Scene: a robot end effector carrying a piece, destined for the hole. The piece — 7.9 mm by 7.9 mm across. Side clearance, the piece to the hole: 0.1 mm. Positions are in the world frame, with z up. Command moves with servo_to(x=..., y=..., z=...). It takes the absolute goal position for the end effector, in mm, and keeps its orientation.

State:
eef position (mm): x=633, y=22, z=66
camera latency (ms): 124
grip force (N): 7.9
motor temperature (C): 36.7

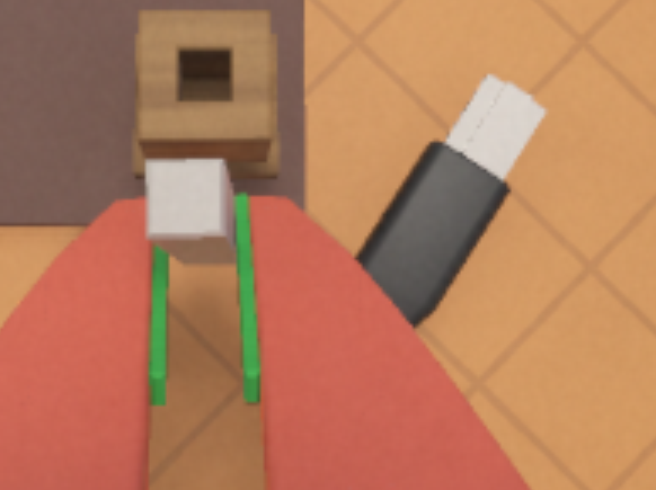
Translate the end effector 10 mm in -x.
servo_to(x=623, y=22, z=66)
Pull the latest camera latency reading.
124 ms
